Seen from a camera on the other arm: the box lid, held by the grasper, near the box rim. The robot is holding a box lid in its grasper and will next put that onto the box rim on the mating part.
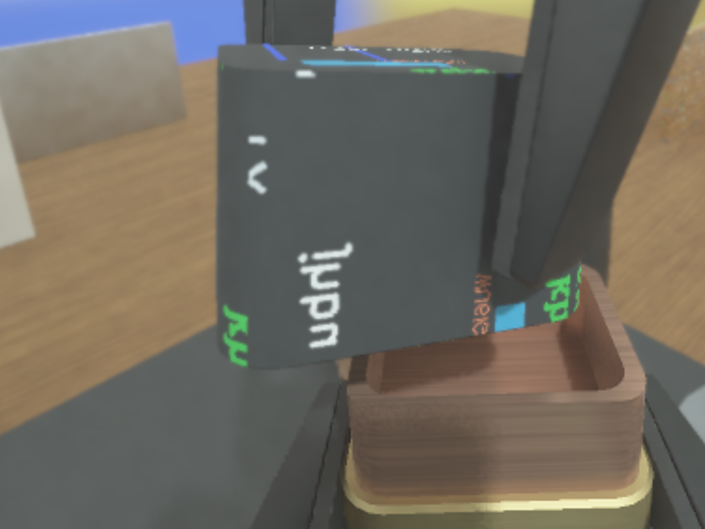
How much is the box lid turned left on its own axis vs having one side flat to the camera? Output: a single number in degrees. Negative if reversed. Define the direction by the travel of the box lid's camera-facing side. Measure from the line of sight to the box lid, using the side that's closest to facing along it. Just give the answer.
-17
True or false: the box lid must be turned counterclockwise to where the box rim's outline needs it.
False
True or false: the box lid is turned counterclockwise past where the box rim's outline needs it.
True
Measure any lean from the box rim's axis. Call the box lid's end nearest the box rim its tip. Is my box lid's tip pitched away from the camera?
No.
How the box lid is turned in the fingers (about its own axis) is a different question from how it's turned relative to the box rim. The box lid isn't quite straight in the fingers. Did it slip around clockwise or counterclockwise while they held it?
It slipped around clockwise, 26 degrees.
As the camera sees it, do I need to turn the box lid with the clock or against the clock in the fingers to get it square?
against
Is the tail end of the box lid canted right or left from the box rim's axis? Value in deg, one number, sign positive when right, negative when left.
+5
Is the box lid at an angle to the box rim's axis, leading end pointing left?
yes
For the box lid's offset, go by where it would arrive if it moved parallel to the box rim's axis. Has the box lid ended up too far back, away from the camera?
No
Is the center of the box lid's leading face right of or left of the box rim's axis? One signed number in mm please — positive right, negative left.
-13.5
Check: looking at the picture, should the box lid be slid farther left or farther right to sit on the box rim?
Farther right
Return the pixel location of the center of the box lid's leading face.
(387, 274)
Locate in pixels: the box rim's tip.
(489, 323)
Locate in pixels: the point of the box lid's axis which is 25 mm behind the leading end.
(395, 82)
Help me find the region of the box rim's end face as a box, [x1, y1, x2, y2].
[341, 261, 656, 410]
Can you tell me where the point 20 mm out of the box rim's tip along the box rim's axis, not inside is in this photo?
(487, 195)
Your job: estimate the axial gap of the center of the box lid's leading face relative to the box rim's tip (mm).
11.9 mm
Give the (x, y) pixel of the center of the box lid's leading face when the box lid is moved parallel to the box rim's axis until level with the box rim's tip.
(392, 352)
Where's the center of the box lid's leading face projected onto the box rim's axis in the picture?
(488, 248)
